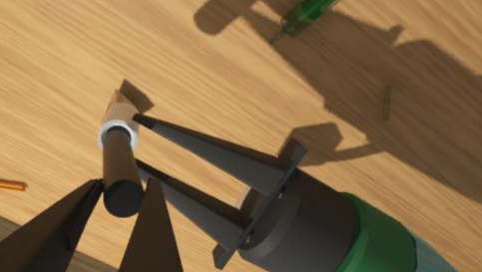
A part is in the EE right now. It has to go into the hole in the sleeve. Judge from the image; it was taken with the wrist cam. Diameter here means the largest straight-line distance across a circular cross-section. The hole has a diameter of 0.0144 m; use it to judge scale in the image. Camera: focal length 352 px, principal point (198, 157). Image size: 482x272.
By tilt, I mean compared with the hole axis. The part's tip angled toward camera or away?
away
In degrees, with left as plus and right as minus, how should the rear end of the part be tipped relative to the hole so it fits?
+6.3°
